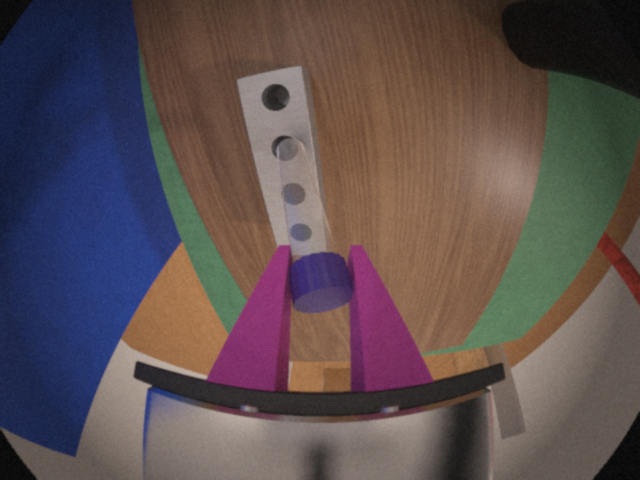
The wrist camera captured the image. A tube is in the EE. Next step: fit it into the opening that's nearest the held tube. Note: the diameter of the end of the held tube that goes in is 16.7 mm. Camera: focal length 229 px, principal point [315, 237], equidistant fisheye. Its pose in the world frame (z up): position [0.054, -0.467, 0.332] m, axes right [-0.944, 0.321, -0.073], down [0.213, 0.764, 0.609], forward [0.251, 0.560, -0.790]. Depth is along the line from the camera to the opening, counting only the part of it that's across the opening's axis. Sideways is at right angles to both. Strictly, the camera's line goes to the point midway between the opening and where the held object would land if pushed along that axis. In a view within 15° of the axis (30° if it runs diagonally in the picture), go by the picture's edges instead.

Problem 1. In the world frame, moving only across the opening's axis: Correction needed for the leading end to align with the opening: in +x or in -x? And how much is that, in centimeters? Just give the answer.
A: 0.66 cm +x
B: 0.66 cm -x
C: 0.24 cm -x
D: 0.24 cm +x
A
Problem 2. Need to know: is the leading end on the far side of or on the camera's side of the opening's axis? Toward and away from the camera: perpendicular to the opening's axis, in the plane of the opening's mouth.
Camera's side
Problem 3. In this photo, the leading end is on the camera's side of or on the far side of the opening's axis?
Camera's side
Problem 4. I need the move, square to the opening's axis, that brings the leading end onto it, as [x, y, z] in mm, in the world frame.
[6.6, 0.6, 0.0]
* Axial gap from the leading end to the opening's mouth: 1.28 cm
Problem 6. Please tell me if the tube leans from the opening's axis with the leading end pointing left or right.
Left
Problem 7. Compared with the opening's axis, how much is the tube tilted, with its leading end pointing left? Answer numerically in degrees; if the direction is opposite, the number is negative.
+20
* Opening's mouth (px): [284, 148]
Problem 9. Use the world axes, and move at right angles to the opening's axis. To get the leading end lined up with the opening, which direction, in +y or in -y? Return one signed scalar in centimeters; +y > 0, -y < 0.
+0.06
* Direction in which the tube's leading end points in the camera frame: [-0.19, -0.77, 0.61]
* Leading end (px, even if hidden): [290, 149]
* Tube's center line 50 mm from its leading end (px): [302, 204]
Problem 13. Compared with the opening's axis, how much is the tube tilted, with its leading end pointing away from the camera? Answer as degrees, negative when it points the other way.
-2
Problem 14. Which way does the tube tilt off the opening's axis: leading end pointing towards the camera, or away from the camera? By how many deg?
Towards, 2°
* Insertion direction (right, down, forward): [0.07, -0.61, 0.79]
